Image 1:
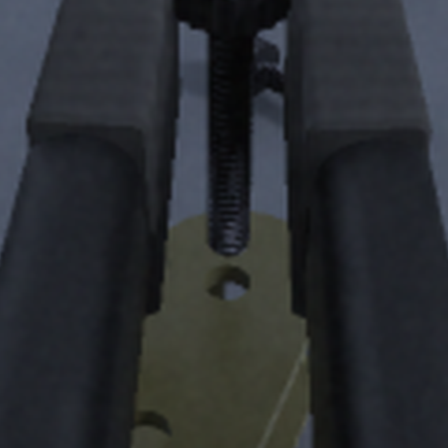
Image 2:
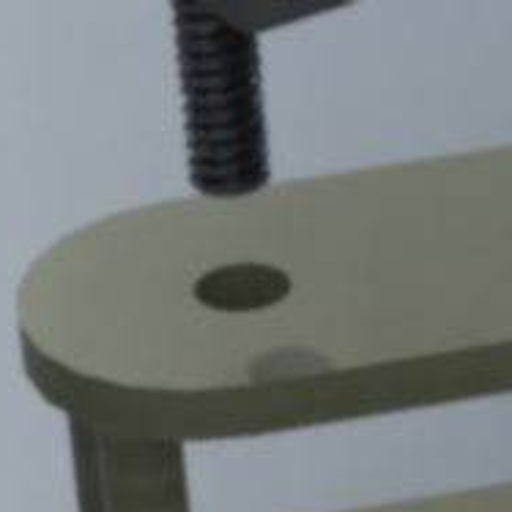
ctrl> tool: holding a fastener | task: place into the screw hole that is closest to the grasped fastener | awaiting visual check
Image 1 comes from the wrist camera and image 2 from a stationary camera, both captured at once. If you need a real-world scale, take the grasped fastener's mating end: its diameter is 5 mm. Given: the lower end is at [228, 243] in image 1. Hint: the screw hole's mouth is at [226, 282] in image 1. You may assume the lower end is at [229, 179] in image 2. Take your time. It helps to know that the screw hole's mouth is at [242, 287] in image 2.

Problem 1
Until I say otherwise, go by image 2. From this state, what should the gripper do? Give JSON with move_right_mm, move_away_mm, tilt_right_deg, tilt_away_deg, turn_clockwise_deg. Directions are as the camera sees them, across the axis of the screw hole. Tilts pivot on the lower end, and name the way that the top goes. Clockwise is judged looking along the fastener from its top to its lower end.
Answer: {"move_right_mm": 0.1, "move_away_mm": -0.1, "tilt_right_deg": 0, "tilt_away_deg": 0, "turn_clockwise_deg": 0}
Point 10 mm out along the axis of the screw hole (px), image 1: [227, 228]
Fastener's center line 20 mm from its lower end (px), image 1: [229, 117]
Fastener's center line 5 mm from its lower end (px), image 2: [222, 103]
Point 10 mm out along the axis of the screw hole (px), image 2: [228, 138]
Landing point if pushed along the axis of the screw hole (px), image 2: [240, 287]
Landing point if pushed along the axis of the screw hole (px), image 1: [227, 281]
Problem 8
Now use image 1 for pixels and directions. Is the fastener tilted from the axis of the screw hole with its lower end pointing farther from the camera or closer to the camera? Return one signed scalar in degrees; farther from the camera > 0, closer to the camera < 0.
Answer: 0
